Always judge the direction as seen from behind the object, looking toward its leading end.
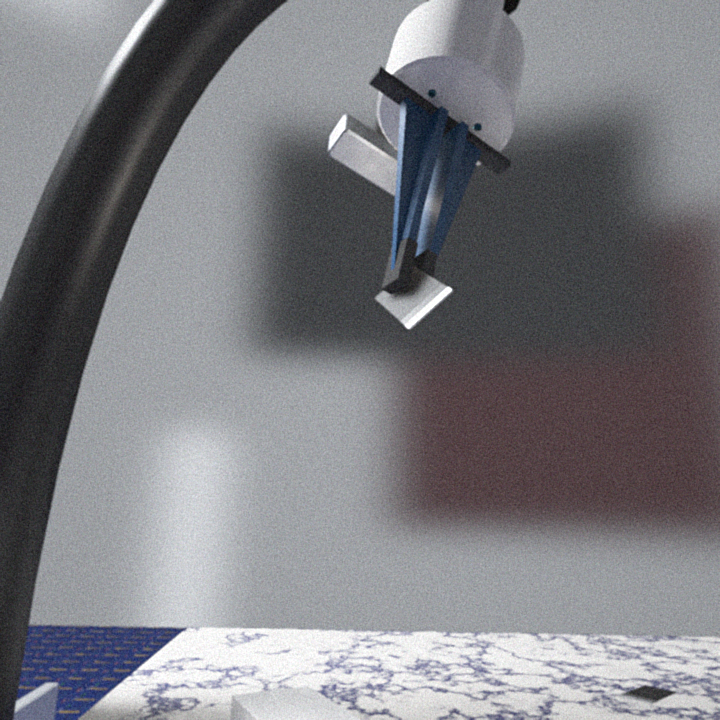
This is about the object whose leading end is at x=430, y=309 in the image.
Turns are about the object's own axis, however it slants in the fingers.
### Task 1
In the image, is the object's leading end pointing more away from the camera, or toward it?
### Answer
toward
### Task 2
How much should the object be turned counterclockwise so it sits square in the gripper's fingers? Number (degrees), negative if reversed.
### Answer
-20
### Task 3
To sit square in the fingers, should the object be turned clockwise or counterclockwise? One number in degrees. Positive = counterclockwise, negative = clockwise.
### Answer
-20
